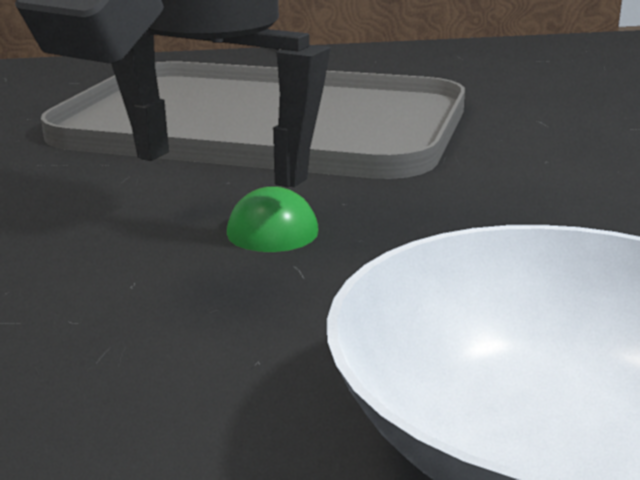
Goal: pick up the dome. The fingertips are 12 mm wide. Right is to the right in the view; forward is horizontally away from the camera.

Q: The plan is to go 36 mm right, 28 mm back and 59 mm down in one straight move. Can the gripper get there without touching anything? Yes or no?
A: No
